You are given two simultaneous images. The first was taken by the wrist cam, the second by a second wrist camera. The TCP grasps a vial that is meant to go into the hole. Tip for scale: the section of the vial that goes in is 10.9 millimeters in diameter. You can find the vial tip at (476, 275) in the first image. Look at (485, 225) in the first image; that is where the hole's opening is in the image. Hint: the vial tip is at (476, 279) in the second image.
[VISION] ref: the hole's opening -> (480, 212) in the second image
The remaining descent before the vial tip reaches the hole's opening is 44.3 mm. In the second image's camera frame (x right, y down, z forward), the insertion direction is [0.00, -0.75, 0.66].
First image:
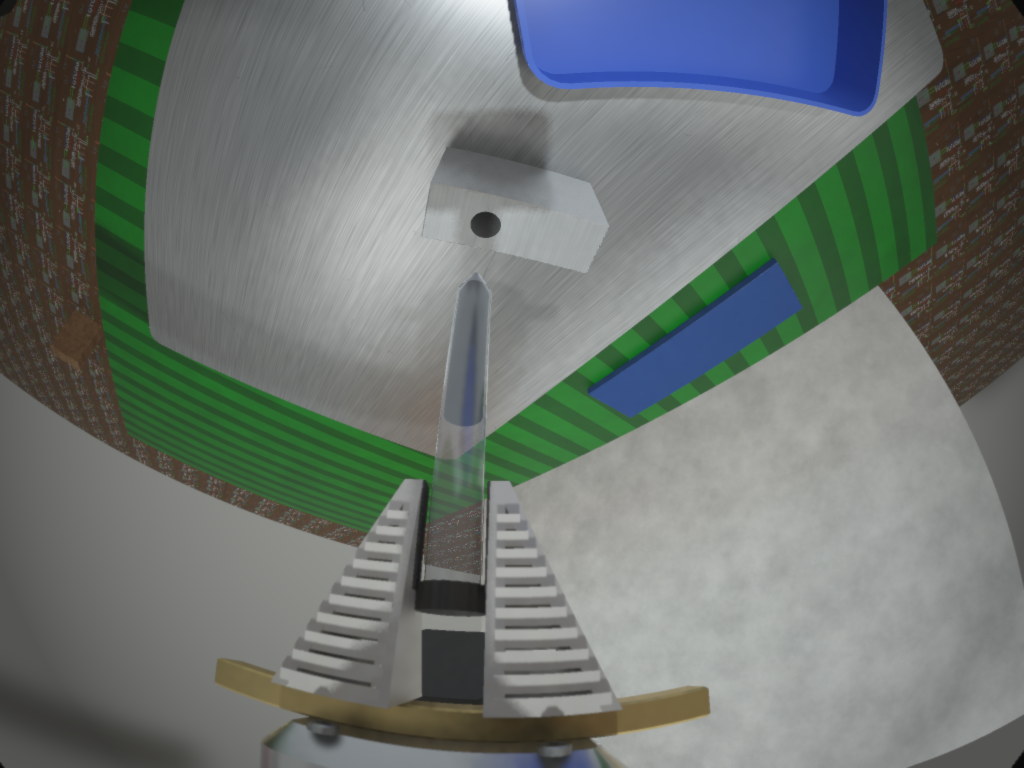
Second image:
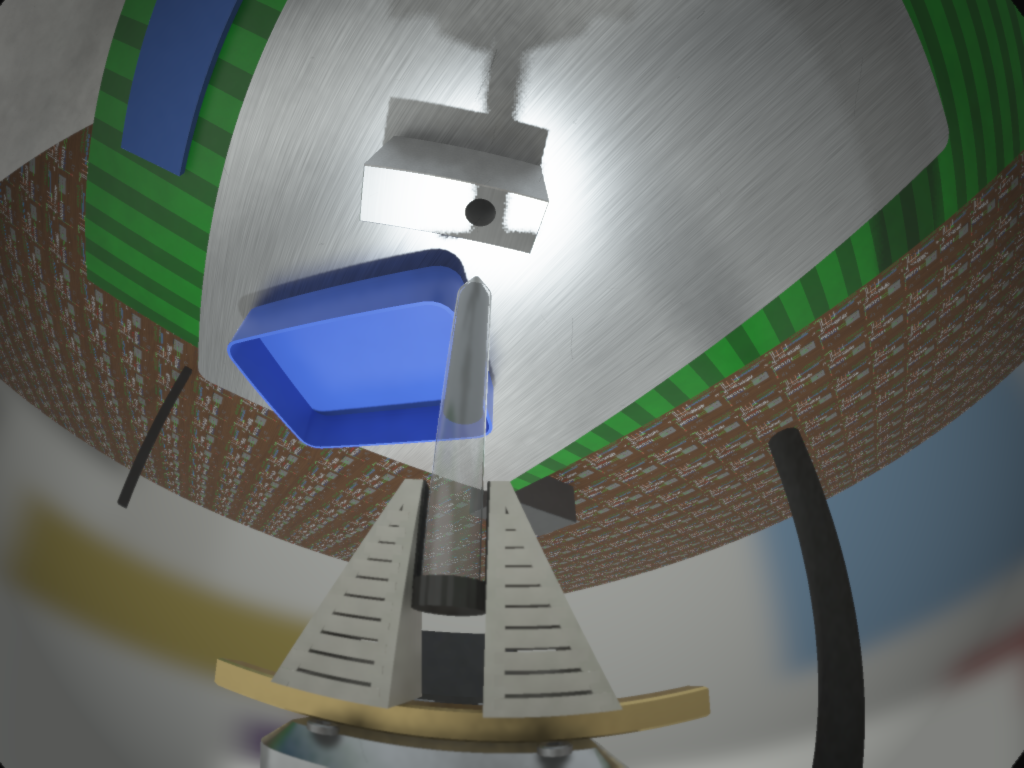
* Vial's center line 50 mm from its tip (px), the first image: (464, 398)
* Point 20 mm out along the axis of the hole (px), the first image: (483, 249)
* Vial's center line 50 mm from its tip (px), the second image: (464, 395)
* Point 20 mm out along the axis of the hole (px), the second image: (477, 233)
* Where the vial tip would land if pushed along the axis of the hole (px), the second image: (483, 222)
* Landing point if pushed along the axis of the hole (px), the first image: (482, 215)
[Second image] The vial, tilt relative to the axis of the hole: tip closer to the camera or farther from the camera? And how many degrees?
0 degrees
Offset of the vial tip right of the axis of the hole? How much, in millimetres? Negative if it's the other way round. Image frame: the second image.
2
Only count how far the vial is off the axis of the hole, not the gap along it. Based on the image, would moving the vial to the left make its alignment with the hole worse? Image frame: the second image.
No
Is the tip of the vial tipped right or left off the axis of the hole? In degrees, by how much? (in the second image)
0 degrees
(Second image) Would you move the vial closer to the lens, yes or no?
Yes
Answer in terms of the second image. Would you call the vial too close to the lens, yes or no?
No
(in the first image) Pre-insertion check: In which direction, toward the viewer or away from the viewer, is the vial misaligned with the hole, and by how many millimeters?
Toward the viewer, 5 mm
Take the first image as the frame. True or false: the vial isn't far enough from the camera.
True
